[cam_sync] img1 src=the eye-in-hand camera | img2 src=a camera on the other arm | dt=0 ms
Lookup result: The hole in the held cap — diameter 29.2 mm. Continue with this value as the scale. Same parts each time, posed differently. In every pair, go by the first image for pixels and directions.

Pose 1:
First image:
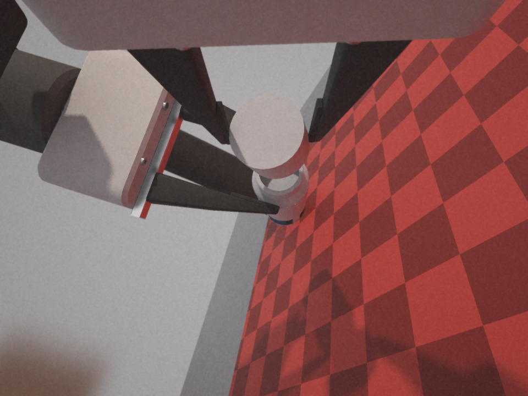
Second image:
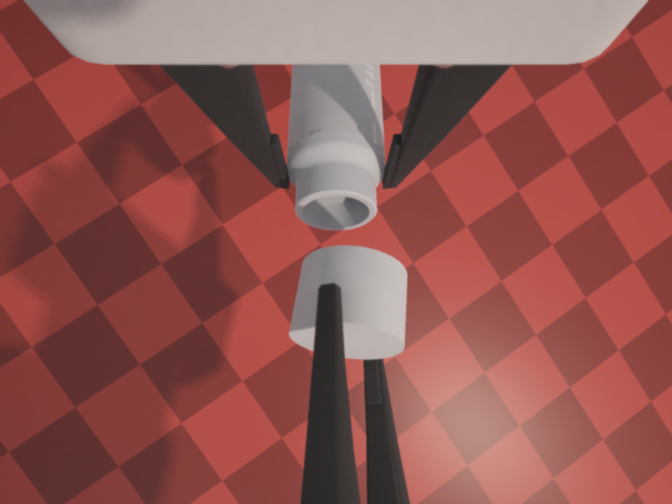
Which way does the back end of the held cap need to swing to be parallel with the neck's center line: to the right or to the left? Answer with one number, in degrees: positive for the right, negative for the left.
10
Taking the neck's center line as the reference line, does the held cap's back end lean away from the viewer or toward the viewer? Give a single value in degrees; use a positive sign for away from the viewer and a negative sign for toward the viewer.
-3
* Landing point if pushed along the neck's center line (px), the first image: (279, 160)
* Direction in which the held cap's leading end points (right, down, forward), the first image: [0.25, 0.13, 0.96]

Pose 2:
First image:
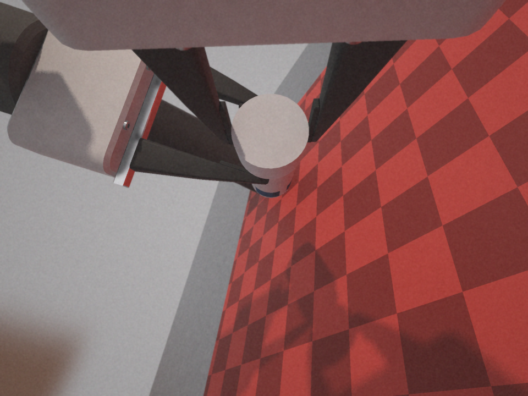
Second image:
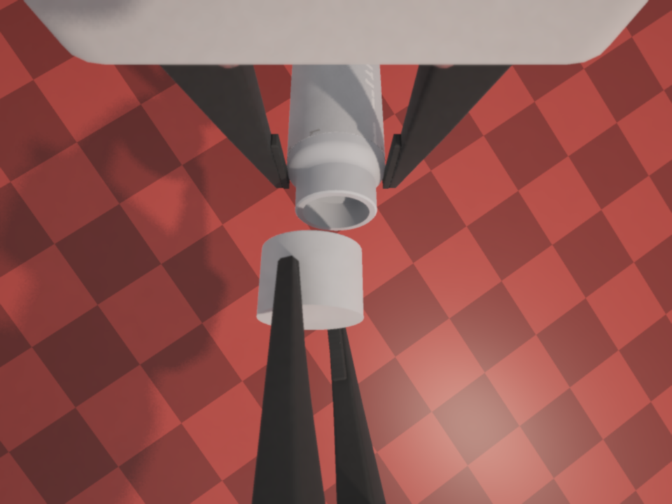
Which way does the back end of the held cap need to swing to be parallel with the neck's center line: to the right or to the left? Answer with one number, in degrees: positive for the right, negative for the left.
0
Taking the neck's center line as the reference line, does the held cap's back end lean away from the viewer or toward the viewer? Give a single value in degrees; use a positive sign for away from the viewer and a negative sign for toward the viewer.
0
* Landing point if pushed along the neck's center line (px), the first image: (270, 154)
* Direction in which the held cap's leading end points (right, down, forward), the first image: [0.03, 0.14, 0.99]

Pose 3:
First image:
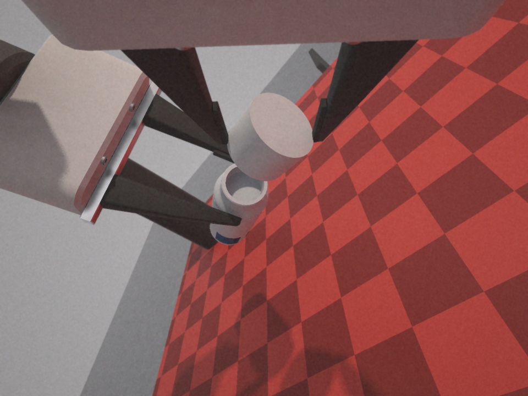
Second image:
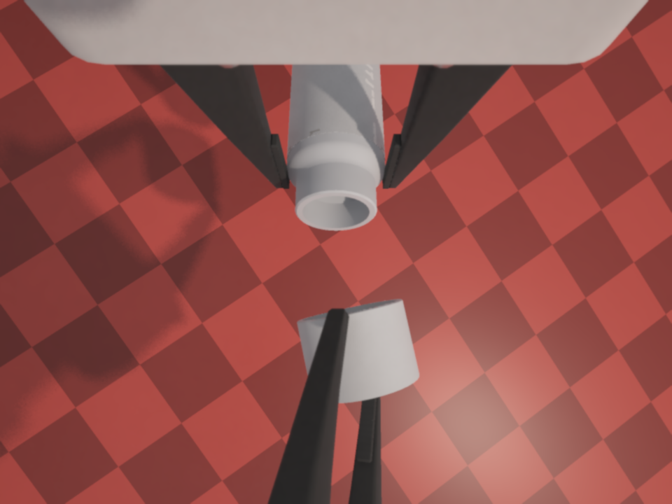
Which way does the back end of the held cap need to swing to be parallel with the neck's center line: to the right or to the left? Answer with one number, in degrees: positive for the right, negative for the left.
-16
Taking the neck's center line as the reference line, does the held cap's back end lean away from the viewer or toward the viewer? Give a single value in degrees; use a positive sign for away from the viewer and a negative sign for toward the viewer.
13
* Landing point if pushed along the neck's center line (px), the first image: (247, 177)
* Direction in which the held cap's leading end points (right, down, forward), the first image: [-0.51, 0.39, 0.77]

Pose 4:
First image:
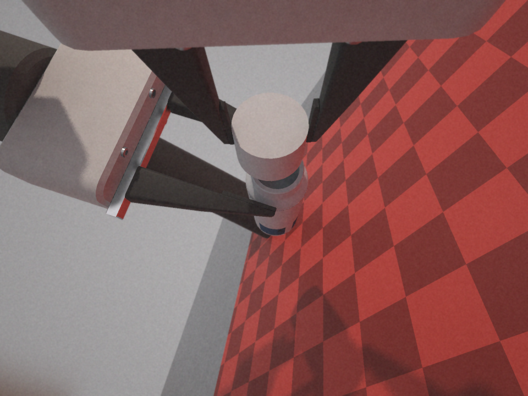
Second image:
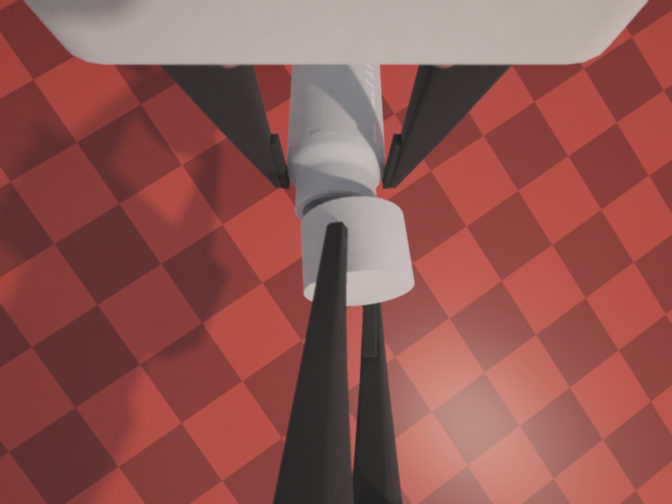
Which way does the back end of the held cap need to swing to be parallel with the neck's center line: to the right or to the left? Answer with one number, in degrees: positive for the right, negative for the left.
0
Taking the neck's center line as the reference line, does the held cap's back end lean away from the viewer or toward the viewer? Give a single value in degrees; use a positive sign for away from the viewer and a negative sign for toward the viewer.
4
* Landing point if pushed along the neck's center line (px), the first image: (270, 156)
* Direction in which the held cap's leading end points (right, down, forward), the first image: [0.02, 0.36, 0.93]
